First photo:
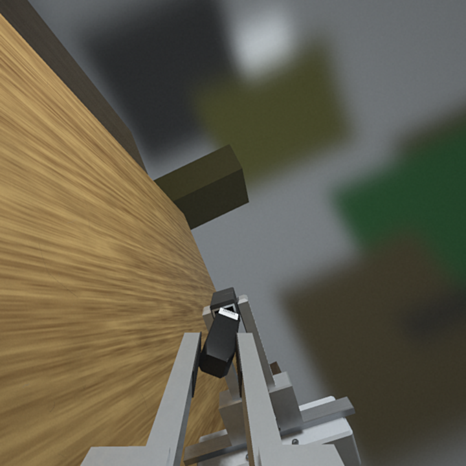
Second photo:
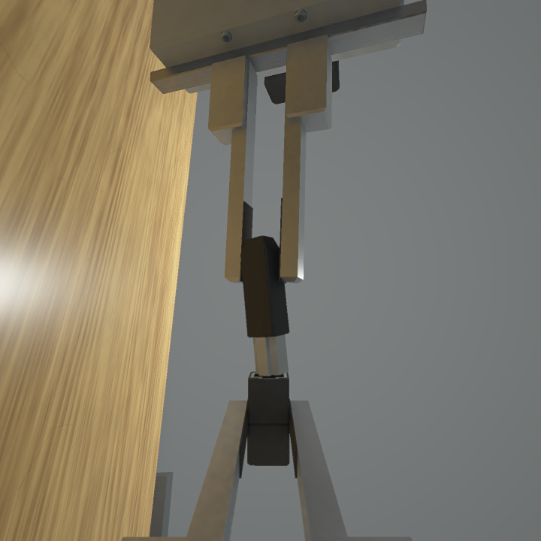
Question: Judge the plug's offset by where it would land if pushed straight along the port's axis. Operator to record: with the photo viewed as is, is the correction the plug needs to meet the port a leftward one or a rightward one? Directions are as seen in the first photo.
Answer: Leftward
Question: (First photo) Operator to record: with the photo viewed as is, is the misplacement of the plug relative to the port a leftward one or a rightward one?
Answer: Rightward
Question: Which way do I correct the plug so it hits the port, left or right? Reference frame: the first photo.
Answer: left
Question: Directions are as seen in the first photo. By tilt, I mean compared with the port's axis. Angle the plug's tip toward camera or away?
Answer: away
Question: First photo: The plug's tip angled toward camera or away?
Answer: toward
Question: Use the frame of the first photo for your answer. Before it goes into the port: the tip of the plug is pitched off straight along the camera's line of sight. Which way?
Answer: Toward the lens
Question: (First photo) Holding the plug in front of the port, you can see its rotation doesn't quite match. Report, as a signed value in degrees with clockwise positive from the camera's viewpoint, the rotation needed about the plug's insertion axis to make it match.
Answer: -36 degrees
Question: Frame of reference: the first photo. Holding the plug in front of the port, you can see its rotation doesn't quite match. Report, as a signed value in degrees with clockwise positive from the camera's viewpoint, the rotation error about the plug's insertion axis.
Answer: +36 degrees
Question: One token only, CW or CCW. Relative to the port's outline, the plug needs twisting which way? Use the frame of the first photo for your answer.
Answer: CCW
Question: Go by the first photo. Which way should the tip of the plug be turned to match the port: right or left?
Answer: Left
